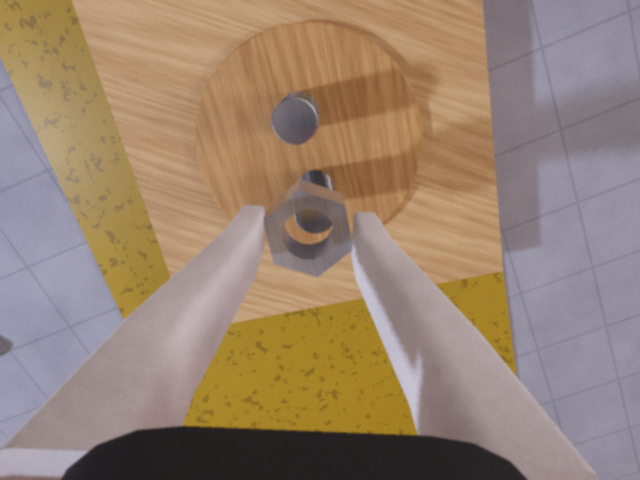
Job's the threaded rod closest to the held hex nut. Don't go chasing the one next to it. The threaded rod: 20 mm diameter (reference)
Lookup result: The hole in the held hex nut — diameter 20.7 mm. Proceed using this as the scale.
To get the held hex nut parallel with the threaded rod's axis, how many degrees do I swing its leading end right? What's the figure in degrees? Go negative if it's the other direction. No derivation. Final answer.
0.0
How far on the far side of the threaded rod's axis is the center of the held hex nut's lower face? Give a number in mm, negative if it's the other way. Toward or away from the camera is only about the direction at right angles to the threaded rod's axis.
0
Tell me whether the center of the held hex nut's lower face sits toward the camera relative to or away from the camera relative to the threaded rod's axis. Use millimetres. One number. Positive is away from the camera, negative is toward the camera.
0
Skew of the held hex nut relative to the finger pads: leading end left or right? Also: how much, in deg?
0.0°
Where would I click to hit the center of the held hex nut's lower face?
(309, 221)
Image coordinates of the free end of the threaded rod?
(315, 214)
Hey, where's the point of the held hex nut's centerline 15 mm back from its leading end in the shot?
(308, 233)
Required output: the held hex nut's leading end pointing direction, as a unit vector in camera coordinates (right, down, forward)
[-0.01, -0.34, 0.94]
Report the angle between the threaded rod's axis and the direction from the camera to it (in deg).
17.6°
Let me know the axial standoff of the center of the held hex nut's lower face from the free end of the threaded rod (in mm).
10 mm
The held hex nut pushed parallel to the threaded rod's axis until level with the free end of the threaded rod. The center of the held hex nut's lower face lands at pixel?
(309, 213)
